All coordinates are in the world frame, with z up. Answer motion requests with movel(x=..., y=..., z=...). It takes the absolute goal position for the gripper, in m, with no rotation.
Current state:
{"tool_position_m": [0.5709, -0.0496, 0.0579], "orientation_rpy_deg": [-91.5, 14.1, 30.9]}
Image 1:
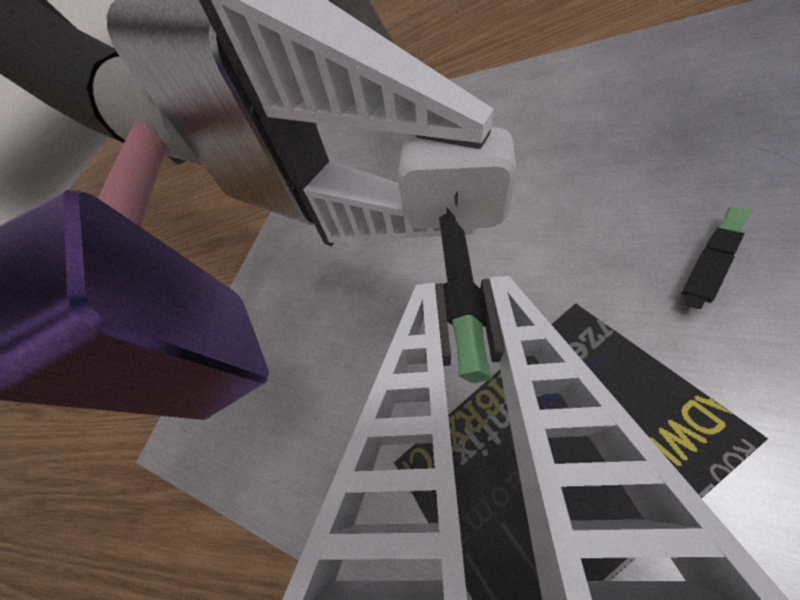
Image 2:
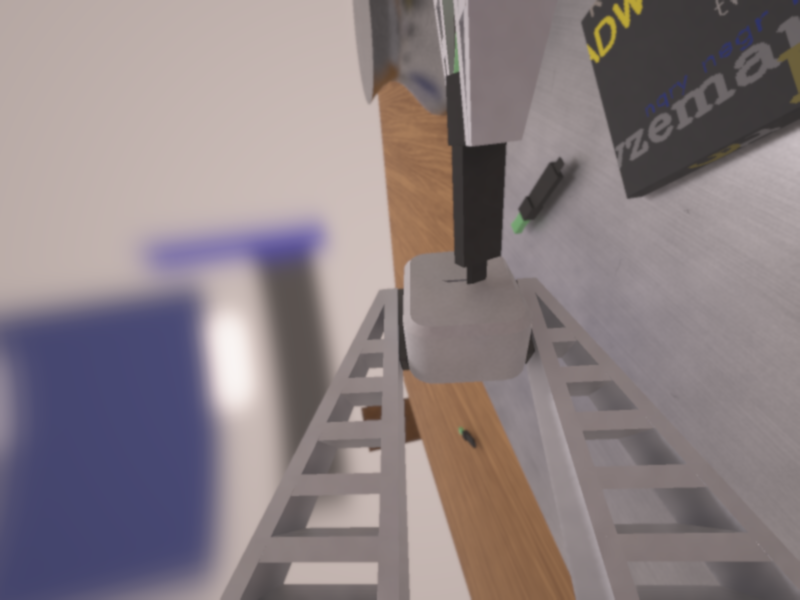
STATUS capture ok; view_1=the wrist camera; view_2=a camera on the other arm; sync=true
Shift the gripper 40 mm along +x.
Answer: movel(x=0.6109, y=-0.0496, z=0.0579)
